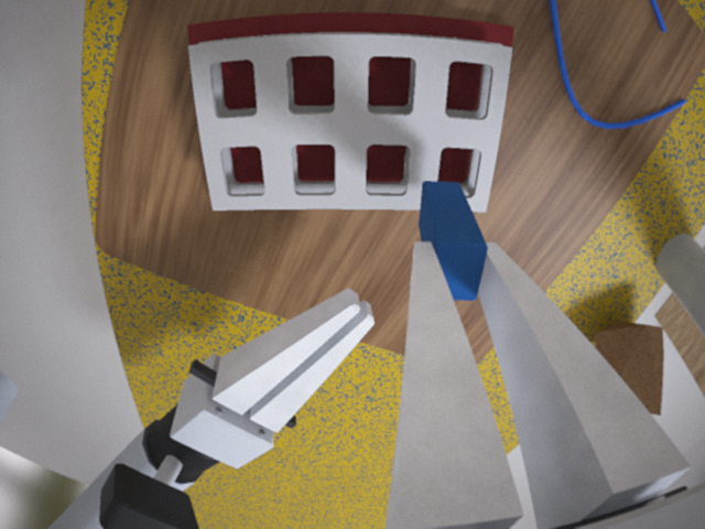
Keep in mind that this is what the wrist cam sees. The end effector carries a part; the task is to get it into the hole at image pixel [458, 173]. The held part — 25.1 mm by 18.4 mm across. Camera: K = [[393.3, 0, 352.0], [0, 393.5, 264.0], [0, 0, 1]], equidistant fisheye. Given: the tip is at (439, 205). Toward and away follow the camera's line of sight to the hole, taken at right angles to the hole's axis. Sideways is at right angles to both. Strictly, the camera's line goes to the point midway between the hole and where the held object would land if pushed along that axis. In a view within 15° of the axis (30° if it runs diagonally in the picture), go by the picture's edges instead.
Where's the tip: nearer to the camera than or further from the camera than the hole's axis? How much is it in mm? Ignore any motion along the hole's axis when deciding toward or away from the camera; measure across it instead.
0.5 mm further
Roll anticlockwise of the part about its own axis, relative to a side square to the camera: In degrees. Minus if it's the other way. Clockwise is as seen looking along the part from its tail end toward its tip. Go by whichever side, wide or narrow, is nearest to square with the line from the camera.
-21
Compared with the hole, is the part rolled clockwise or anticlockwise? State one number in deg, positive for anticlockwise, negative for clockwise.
0
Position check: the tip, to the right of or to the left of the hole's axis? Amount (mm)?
16.0 mm left
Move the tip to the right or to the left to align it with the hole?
Right
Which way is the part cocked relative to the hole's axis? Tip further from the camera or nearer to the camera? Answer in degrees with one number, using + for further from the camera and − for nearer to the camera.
4
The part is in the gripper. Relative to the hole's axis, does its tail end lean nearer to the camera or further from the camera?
Nearer
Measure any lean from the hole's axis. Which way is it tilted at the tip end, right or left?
right
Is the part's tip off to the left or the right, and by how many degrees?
The right, 2°
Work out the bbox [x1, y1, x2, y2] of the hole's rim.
[435, 146, 482, 198]
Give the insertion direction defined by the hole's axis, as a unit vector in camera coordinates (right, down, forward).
[0.00, -0.60, 0.80]
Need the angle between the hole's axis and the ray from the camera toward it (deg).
28
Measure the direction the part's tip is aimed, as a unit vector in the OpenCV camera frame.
[0.07, -0.56, 0.83]
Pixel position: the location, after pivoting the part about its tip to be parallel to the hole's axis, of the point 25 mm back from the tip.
(449, 233)
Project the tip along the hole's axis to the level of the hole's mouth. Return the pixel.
(431, 187)
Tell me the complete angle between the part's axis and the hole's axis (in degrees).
5
